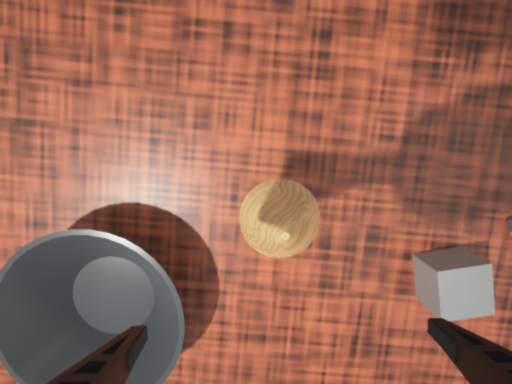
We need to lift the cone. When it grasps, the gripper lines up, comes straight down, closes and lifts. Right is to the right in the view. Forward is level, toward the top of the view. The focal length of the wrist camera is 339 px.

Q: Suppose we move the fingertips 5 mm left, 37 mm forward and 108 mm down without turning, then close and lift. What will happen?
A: The fingers miss it, and close on air.

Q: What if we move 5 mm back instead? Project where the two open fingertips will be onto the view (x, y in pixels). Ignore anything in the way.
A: (148, 344) and (426, 337)

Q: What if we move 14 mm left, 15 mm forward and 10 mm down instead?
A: (117, 282) and (380, 275)

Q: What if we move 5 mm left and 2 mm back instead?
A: (134, 337) and (413, 330)

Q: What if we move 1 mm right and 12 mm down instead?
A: (159, 315) and (414, 309)

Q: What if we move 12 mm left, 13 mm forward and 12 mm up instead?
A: (96, 313) and (411, 305)

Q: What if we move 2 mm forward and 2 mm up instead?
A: (145, 331) and (431, 323)

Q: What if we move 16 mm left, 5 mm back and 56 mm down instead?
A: (149, 282) and (341, 277)
